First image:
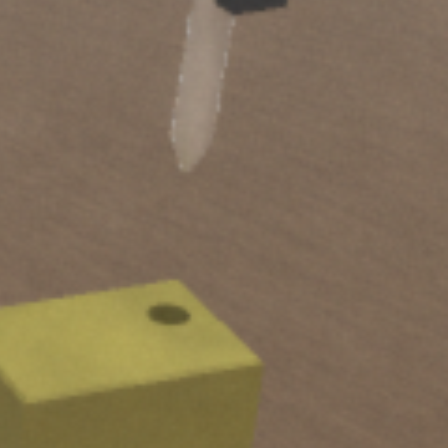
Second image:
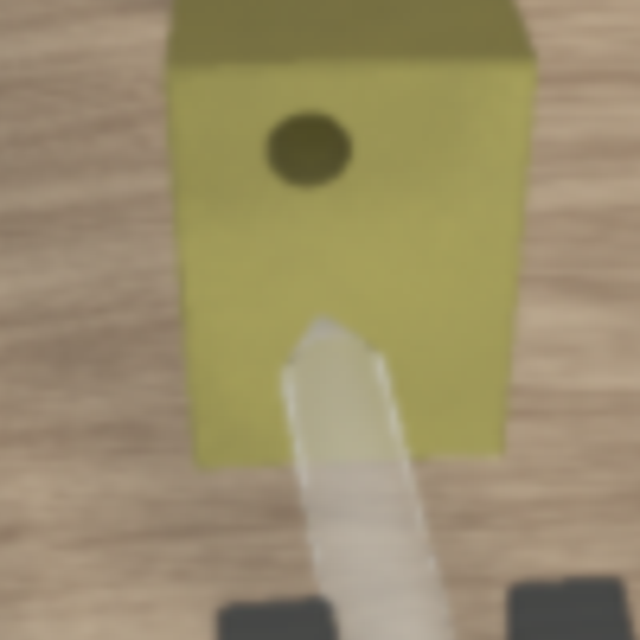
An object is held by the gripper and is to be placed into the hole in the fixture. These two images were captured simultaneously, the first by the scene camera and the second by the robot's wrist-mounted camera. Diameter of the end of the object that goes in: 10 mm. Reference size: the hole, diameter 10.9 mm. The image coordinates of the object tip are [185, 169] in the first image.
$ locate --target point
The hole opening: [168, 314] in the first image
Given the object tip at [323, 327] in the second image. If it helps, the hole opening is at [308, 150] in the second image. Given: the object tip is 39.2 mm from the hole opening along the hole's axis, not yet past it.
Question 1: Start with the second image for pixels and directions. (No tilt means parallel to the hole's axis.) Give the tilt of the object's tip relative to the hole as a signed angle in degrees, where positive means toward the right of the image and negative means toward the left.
-5°
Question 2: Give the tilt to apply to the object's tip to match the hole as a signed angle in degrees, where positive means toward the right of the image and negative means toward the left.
+5°
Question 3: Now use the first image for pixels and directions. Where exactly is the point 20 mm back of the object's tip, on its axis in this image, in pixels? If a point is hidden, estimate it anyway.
[198, 94]
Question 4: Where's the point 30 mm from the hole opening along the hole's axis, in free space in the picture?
[181, 204]
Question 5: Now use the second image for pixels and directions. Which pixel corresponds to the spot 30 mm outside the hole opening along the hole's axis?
[316, 277]
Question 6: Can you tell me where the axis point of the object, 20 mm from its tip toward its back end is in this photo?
[348, 445]
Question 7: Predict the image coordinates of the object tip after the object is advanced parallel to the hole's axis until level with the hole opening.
[311, 152]
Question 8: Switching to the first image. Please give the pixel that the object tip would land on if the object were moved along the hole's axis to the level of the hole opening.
[168, 315]
